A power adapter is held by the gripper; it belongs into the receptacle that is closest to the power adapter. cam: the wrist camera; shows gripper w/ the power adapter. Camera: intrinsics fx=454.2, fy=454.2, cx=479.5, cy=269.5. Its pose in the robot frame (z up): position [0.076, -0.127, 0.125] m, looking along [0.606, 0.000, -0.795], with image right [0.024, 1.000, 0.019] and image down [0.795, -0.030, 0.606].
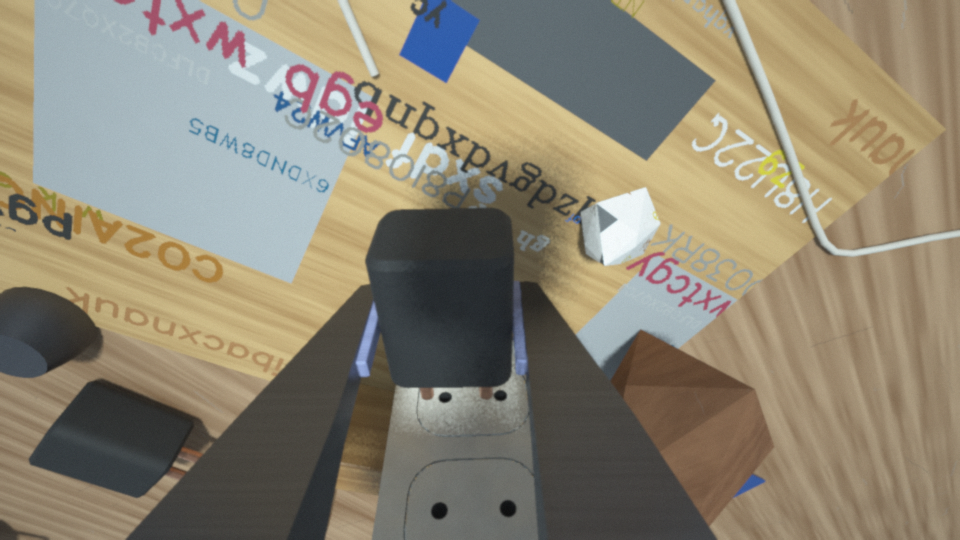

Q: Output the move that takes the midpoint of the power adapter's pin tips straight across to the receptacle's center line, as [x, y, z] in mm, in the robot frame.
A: [0.0, 4.9, -5.0]
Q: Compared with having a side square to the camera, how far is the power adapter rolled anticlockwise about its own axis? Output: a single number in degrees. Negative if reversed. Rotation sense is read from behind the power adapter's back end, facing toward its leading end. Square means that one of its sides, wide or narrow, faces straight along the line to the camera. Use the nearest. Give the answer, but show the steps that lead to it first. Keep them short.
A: Across its leading end, its midline runs from [421, 395] to [492, 395]
Square to the camera, that would run from [421, 399] to [492, 391]
So it's rolled about 7° clockwise
=> -7
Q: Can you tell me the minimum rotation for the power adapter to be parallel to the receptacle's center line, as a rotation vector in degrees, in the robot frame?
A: [0, 0, 0]
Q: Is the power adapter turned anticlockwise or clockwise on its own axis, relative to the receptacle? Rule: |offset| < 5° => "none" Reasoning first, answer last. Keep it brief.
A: Across its leading end, its midline runs from [421, 395] to [492, 395]
Matched to the receptacle, that would run from [421, 396] to [492, 394]
So it's rolled about 2° clockwise
=> none
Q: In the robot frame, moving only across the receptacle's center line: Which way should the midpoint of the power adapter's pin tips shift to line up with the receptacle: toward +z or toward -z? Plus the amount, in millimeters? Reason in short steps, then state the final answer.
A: Move to the right ≈ 5.3 mm, along [0.00, 1.00, -0.07]
Move further from the camera ≈ 4.6 mm, along [0.00, -0.07, -1.00]
z: 5.3 × -0.07 + 4.6 × -1.0 = -5.0 mm
=> 5.0 mm -z
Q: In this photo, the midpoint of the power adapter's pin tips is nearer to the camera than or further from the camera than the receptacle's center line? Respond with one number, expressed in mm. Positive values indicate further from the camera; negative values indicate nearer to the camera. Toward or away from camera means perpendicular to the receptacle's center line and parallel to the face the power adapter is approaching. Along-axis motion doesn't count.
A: -4.6
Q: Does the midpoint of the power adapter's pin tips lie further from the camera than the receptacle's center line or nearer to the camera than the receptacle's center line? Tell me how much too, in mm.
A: 4.6 mm nearer
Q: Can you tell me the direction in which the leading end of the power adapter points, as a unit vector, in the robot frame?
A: [1.00, 0.00, 0.00]
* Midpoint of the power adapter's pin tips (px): [456, 395]
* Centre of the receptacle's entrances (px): [472, 396]
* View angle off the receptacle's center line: 37°
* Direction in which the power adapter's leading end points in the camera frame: [0.03, 0.79, 0.61]
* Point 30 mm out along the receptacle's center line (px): [469, 334]
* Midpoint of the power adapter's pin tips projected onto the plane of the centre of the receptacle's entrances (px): [458, 409]
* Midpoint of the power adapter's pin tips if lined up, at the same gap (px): [472, 382]
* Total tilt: 0°
